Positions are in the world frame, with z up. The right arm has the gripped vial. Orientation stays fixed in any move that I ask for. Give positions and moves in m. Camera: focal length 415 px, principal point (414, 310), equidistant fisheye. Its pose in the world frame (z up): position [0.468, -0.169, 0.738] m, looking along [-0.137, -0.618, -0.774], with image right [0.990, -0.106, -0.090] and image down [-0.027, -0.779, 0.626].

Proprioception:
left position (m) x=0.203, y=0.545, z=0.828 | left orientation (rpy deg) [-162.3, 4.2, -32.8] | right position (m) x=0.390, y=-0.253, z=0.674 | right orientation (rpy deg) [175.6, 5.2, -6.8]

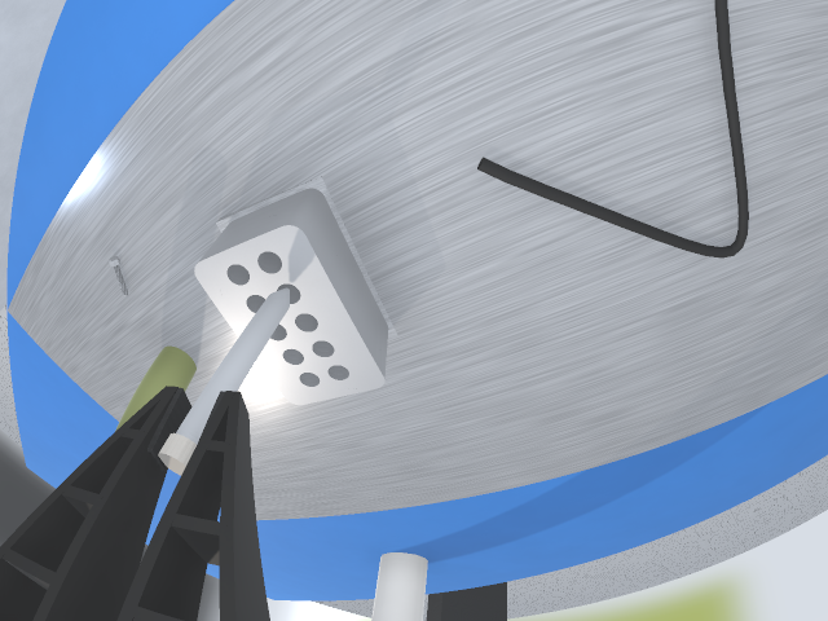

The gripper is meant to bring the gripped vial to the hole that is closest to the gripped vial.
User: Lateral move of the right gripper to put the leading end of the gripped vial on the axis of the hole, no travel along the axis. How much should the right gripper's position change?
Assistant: x=-0.001, y=-0.004, z=0.000
